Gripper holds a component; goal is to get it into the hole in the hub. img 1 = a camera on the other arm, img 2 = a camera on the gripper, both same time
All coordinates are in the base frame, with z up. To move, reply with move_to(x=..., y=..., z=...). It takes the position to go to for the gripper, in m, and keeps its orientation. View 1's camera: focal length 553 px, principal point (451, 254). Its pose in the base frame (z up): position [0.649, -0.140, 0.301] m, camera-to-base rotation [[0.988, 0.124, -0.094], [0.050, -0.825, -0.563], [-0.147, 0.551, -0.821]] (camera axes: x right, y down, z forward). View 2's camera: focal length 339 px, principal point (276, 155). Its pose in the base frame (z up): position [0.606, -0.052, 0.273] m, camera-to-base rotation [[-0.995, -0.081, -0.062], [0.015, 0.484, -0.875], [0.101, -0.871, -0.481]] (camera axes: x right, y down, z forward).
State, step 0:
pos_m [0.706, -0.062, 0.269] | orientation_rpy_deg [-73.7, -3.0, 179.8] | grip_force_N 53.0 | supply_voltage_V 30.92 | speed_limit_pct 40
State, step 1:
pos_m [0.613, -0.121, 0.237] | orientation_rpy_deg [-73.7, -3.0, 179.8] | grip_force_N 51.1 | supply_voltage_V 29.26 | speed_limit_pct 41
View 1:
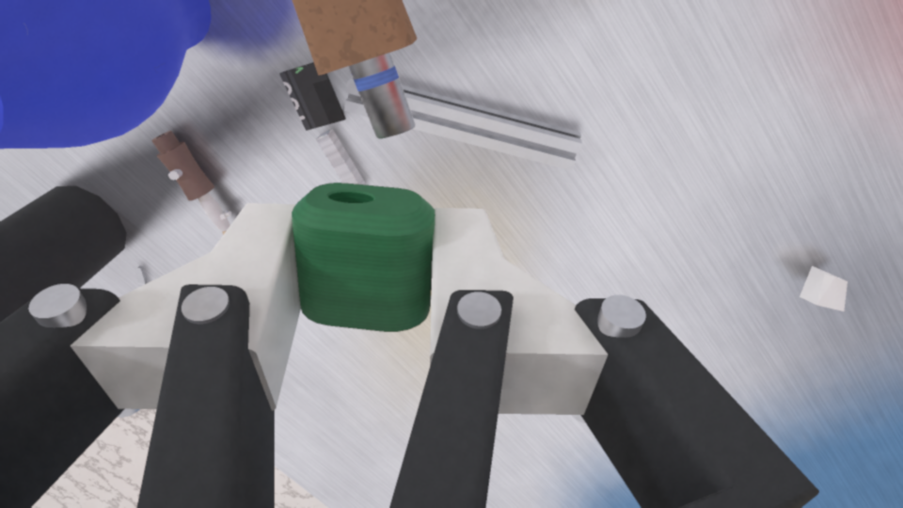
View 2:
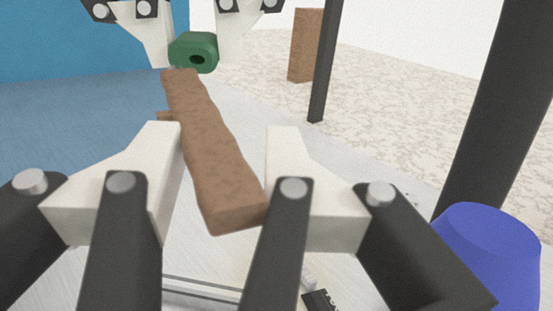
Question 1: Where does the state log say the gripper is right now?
[0.613, -0.121, 0.237]

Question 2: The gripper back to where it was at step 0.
move_to(x=0.706, y=-0.062, z=0.269)

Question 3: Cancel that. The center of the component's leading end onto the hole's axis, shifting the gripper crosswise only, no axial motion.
move_to(x=0.607, y=-0.121, z=0.238)
